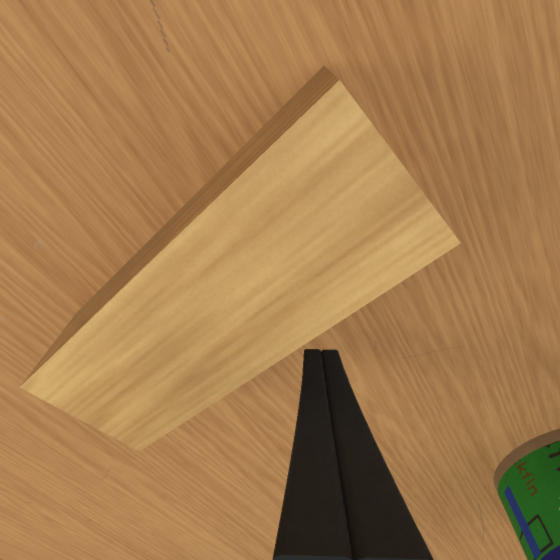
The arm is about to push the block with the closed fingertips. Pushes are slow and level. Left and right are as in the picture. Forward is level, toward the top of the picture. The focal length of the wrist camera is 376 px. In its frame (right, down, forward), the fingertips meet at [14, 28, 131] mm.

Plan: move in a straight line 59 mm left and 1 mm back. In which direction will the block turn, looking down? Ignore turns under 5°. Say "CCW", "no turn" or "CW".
CW
